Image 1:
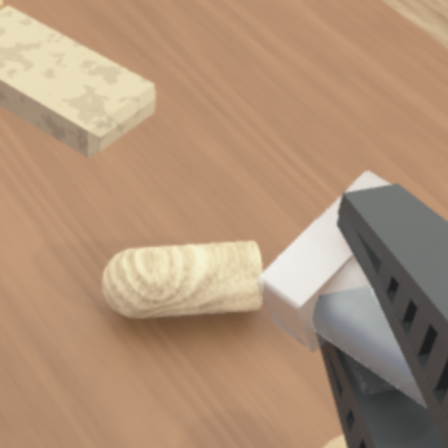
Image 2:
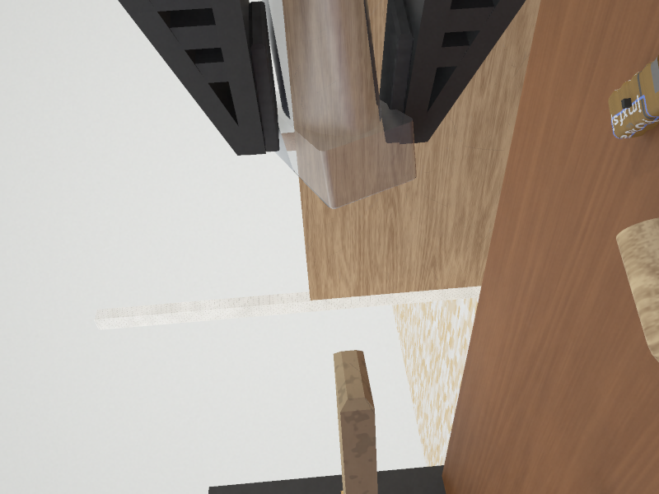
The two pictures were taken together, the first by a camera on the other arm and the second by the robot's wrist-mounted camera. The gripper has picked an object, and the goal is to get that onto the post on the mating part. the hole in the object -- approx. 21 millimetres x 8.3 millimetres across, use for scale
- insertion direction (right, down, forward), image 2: [0.06, 0.90, 0.43]
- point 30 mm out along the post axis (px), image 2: [345, 242]
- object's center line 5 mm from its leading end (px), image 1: [341, 262]
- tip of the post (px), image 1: [128, 124]
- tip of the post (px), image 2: [352, 372]
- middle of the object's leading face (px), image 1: [319, 247]
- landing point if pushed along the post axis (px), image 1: [115, 130]
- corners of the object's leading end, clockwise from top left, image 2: [268, 147], [341, 122], [419, 178], [331, 211]
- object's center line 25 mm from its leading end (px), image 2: [312, 5]
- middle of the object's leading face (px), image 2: [337, 161]
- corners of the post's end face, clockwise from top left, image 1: [100, 137], [155, 98], [154, 112], [100, 151]
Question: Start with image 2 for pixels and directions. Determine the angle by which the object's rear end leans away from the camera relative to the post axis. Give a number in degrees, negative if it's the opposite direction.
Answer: -10
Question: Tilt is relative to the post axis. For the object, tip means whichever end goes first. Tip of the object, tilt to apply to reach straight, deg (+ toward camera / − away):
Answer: 10°
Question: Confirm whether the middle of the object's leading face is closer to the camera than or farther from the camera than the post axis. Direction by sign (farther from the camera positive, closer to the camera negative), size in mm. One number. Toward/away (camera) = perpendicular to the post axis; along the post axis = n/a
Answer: -3.7
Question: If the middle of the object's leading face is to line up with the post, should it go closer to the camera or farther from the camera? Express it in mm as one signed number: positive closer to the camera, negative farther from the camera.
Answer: -3.7
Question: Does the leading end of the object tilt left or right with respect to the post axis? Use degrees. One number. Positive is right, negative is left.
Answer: 5
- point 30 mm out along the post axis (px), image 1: [253, 195]
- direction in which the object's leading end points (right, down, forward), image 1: [-0.63, -0.51, 0.59]
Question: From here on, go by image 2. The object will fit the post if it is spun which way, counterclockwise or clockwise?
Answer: clockwise
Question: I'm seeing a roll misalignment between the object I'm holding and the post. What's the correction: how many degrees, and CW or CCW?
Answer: 20° CW
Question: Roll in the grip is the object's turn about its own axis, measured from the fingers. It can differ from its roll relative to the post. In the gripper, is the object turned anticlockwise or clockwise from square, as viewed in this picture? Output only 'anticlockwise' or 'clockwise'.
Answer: anticlockwise
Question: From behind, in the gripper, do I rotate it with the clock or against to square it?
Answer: with
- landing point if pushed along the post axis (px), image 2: [350, 384]
